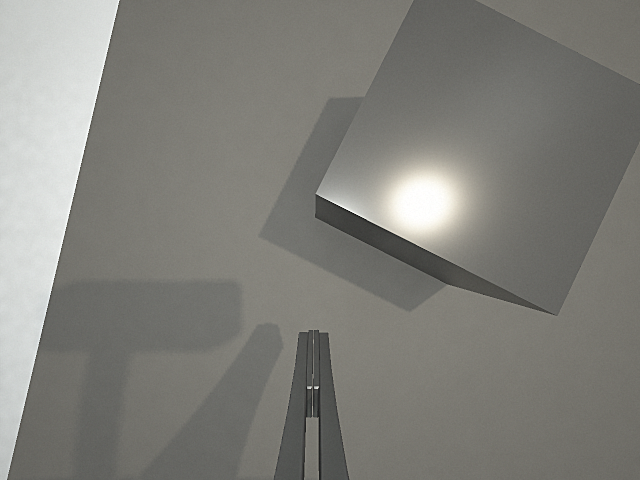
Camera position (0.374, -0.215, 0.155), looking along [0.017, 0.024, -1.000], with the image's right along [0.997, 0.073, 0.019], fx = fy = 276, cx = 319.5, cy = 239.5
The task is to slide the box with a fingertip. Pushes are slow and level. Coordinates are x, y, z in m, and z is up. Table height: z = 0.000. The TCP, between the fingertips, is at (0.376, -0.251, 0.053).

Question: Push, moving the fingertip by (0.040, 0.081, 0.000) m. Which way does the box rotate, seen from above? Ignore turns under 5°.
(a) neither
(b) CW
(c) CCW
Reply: b
